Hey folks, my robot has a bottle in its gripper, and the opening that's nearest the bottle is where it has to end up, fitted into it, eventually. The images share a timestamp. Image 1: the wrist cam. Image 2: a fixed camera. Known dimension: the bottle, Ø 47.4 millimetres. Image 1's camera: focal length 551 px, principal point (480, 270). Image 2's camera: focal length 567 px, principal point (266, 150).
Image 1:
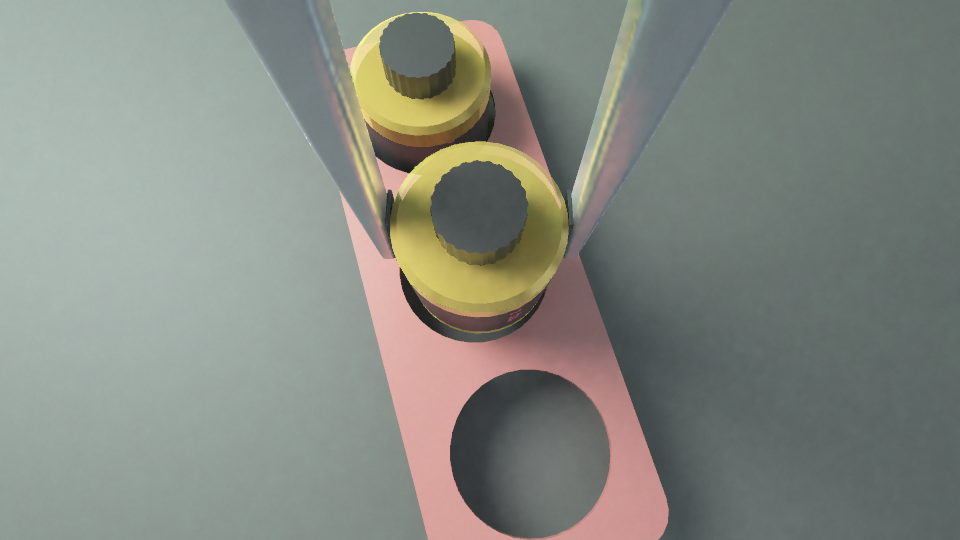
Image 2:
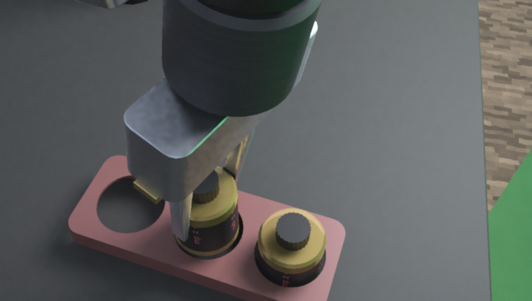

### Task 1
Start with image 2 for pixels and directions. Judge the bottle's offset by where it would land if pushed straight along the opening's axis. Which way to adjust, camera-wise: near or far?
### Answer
Far.
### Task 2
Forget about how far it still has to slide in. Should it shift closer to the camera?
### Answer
No
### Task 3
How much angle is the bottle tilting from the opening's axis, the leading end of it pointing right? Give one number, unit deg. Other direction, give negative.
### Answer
0.4
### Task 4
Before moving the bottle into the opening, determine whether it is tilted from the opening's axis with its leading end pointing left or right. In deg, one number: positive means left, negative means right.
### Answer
-0.4
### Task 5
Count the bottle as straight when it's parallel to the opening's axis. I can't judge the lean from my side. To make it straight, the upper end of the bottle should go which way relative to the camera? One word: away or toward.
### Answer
toward
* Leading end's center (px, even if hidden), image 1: (479, 266)
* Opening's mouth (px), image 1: (474, 267)
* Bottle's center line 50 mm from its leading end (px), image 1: (479, 222)
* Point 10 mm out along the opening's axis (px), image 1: (474, 260)
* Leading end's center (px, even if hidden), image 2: (207, 228)
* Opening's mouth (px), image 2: (208, 227)
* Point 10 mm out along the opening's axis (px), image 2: (207, 220)
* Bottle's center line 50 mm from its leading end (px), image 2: (202, 190)
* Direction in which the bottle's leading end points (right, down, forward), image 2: [-0.01, 0.63, 0.78]
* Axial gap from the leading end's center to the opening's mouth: 0.9 mm
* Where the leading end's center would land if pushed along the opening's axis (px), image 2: (207, 229)
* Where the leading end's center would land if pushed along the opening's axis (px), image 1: (479, 267)
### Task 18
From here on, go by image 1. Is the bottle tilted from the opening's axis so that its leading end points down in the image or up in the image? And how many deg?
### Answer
Up, 1.7 degrees
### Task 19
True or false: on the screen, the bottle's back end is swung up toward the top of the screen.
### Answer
False
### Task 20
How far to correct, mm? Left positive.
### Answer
1.7 mm
